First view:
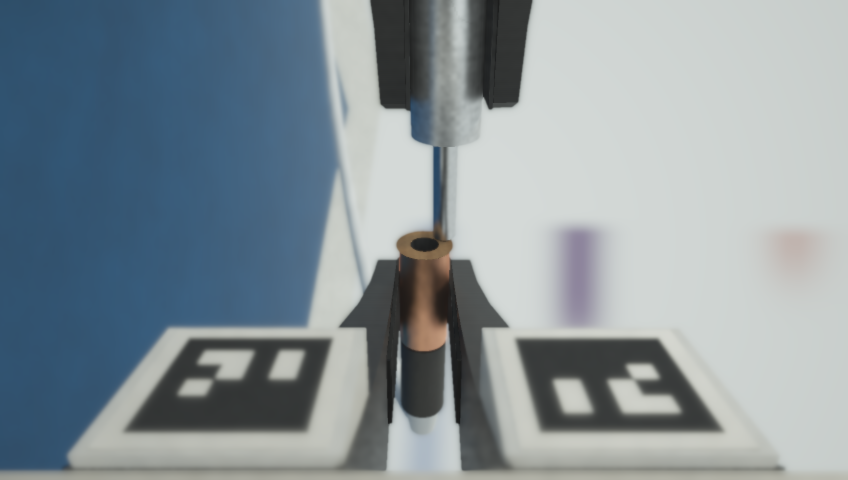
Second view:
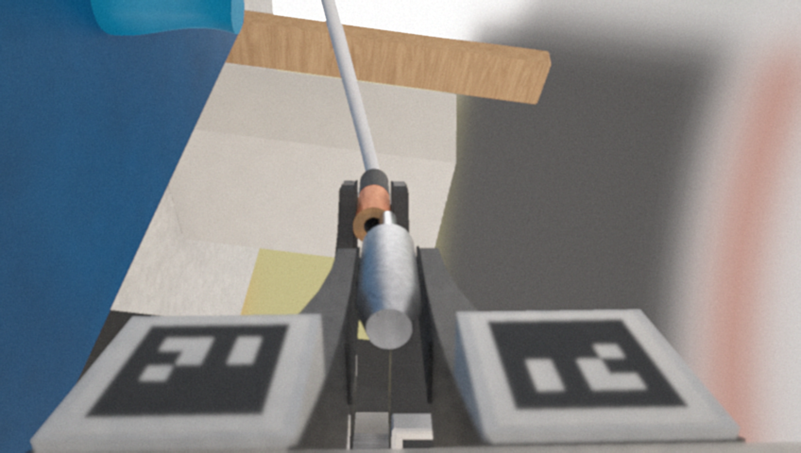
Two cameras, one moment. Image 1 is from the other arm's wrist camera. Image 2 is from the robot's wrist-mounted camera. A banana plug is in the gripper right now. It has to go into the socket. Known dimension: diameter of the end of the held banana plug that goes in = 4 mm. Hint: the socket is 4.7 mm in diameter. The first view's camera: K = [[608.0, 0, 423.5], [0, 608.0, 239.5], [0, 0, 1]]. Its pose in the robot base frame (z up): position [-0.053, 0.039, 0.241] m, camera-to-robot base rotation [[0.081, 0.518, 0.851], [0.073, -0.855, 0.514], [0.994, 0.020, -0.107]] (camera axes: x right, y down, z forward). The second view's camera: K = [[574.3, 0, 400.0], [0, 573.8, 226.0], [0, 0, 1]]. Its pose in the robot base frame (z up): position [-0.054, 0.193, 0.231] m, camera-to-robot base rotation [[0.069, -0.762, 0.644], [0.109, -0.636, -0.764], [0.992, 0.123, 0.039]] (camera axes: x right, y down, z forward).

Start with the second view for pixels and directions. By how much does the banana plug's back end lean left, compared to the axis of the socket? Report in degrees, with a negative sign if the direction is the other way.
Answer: 1

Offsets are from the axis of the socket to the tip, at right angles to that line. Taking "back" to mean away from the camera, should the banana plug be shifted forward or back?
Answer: back

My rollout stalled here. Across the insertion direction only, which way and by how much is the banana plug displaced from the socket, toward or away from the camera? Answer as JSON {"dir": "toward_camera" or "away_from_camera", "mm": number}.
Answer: {"dir": "toward_camera", "mm": 2}

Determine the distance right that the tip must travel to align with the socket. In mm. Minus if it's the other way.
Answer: -3

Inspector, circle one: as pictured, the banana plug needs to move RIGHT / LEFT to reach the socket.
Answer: Left

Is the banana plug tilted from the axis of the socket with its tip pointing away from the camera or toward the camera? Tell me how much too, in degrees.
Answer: away, 1 degree
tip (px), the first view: (444, 237)
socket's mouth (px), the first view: (424, 244)
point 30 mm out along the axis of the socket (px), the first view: (426, 59)
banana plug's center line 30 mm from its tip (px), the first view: (446, 54)
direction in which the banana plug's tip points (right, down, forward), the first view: [0.00, 0.87, 0.49]
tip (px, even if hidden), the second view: (387, 218)
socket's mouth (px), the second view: (373, 226)
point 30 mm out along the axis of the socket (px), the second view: (372, 285)
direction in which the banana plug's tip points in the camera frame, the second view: [-0.02, -0.35, 0.94]
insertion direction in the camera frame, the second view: [-0.04, -0.36, 0.93]
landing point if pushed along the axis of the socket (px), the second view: (387, 218)
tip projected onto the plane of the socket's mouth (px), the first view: (444, 238)

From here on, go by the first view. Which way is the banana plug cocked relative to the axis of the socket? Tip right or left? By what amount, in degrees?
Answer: right, 1 degree
